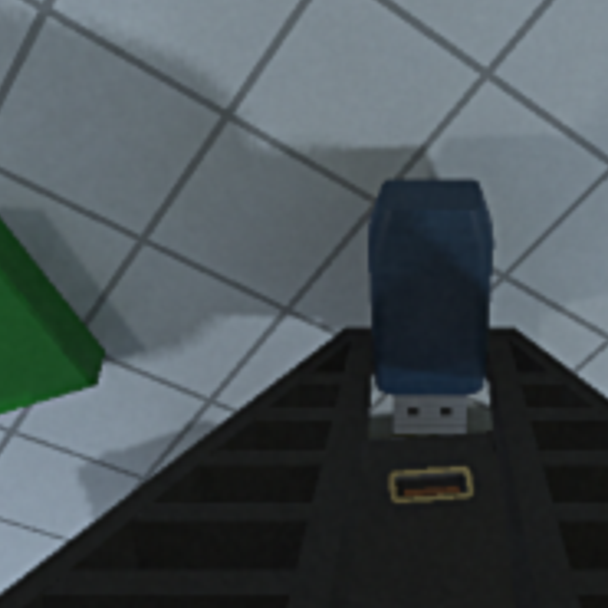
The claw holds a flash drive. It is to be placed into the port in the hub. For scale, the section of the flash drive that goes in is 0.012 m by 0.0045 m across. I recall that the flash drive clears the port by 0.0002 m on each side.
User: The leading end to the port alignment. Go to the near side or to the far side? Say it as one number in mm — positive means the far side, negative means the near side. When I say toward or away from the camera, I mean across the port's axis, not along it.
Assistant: -3
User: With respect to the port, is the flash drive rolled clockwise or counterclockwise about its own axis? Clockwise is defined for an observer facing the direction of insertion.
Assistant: Clockwise
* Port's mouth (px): [431, 484]
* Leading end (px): [429, 425]
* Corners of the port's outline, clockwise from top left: [394, 475], [464, 470], [468, 493], [396, 498]
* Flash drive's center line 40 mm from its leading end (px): [430, 228]
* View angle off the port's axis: 38°
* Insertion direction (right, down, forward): [0.00, 0.75, 0.66]
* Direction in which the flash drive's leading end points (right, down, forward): [0.00, 0.75, 0.66]
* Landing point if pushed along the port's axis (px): [429, 470]
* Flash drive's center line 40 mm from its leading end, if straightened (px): [430, 228]
